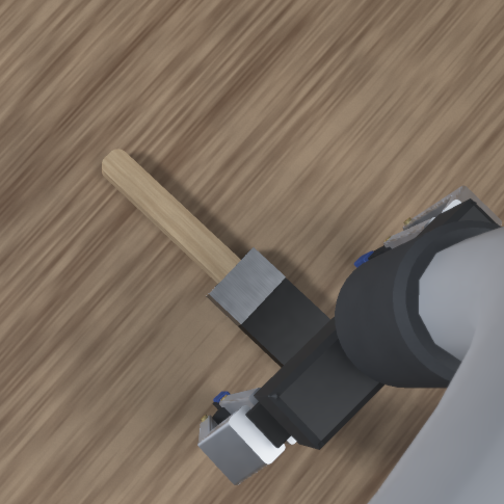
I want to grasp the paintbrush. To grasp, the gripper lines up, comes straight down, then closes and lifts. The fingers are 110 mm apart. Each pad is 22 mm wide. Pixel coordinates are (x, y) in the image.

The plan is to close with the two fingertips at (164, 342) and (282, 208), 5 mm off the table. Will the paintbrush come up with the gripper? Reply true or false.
true
